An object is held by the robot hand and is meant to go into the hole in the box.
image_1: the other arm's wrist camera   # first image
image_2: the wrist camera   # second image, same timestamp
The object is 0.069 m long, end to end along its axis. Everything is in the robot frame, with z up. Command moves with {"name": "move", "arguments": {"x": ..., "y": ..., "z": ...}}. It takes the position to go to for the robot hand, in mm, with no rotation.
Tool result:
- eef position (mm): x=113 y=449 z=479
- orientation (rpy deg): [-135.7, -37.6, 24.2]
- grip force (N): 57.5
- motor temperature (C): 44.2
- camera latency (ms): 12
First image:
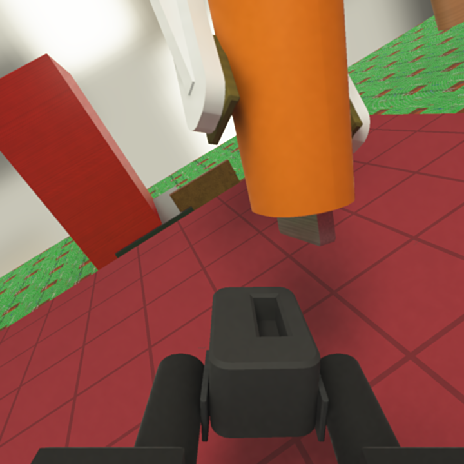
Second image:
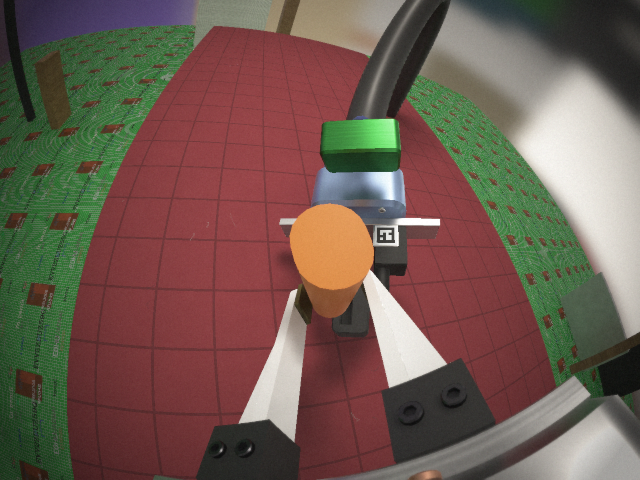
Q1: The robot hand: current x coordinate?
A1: 113 mm

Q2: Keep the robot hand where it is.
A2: {"name": "move", "arguments": {"x": 113, "y": 449, "z": 479}}
